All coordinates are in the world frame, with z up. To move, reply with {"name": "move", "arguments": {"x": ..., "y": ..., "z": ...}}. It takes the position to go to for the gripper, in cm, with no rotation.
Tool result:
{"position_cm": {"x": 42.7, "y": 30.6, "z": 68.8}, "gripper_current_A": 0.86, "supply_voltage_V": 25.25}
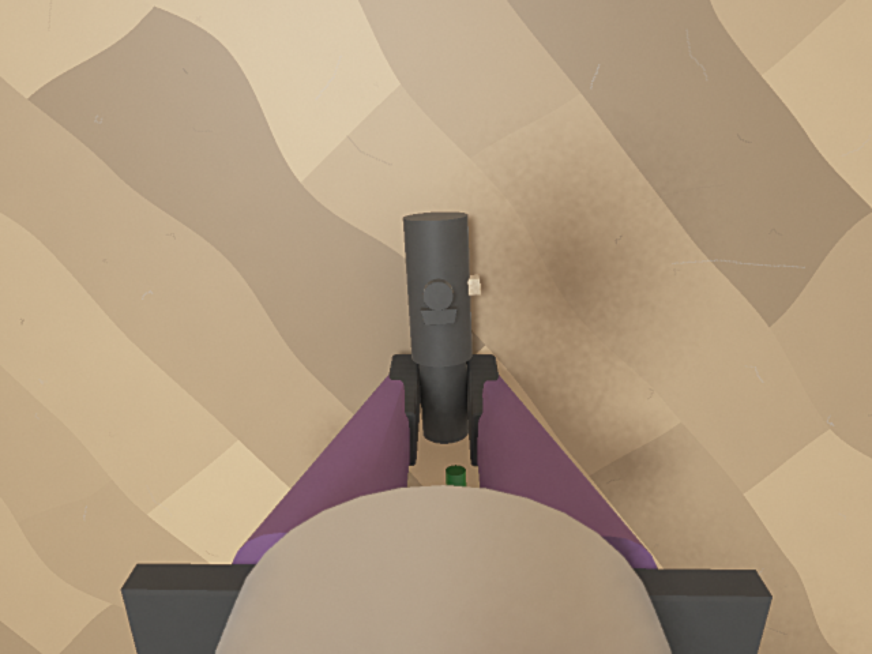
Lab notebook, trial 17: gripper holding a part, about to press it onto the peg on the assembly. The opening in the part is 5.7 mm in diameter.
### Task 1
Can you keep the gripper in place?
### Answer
{"name": "move", "arguments": {"x": 42.7, "y": 30.6, "z": 68.8}}
